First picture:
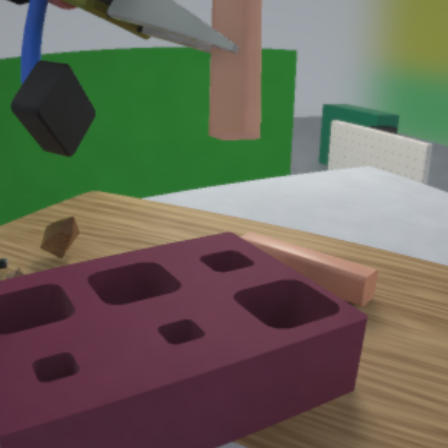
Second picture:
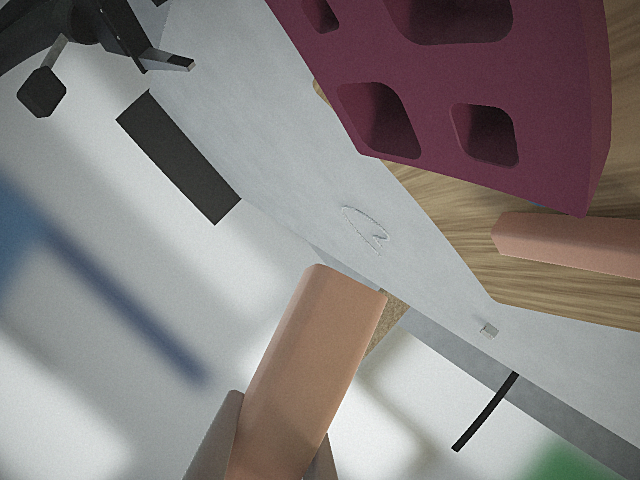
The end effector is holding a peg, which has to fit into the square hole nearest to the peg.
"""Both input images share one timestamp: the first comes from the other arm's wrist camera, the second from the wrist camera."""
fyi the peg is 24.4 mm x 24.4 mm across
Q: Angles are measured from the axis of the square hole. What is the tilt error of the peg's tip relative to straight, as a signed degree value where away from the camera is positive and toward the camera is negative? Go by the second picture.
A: +4°

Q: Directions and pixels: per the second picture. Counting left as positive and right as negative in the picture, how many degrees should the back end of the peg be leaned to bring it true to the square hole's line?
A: 18°

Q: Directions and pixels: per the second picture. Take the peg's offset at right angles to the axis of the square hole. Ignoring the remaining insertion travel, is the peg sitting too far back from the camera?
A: Yes.

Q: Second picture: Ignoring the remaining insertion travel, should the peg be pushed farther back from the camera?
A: No.

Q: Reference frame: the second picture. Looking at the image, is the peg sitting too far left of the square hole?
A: Yes
